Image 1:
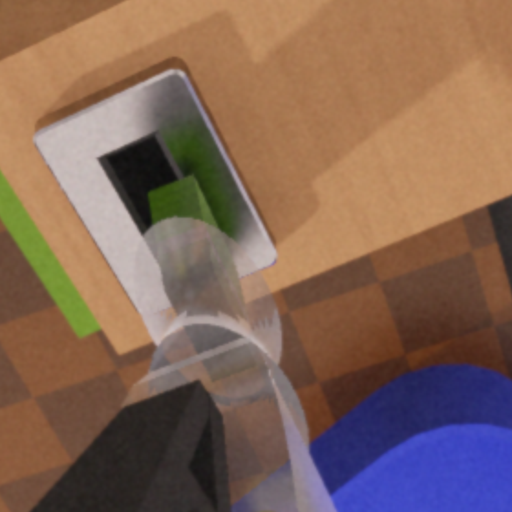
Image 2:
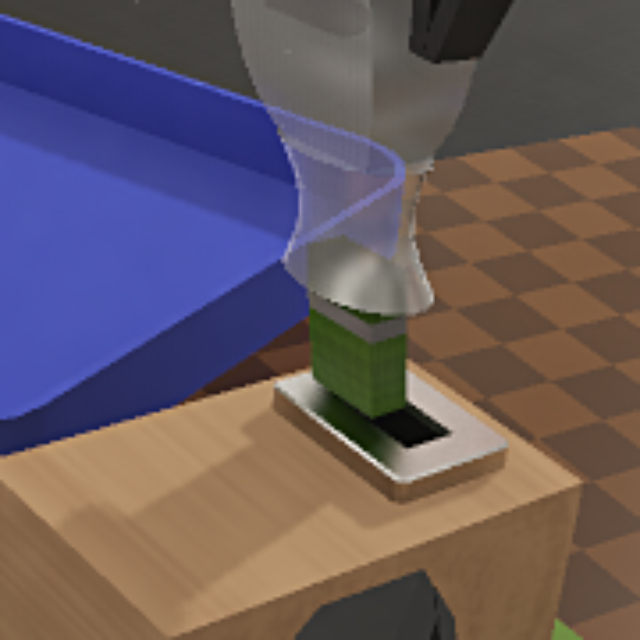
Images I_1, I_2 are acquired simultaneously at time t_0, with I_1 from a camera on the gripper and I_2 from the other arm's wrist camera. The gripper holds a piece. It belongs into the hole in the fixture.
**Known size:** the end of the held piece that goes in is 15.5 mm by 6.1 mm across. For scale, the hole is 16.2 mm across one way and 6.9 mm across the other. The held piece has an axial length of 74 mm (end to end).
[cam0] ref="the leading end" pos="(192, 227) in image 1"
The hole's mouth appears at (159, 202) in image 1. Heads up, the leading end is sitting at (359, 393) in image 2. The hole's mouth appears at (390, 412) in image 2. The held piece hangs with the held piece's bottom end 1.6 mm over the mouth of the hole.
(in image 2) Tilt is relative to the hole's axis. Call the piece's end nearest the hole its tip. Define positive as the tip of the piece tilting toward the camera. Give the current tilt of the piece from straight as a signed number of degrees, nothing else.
3
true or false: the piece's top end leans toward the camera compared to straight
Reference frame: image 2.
false
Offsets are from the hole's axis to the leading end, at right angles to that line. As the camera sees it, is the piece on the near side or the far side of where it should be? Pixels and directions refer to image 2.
the far side
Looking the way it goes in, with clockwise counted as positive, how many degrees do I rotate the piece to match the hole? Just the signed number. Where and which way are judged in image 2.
-4
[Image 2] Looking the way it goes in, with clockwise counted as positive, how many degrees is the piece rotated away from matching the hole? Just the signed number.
+4
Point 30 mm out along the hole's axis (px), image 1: (158, 335)
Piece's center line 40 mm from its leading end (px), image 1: (235, 442)
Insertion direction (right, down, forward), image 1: [-0.05, -0.64, 0.77]
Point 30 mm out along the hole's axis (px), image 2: (414, 218)
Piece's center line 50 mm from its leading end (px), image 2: (351, 40)
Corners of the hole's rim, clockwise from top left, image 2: (337, 392), (374, 381), (445, 432), (408, 444)
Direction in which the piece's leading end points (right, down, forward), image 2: [-0.01, 0.83, 0.56]
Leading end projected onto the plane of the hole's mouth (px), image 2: (358, 402)
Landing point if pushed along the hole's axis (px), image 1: (192, 221)
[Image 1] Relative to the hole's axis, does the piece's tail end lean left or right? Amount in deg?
Right, 6°
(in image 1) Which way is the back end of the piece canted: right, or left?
It's canted right.
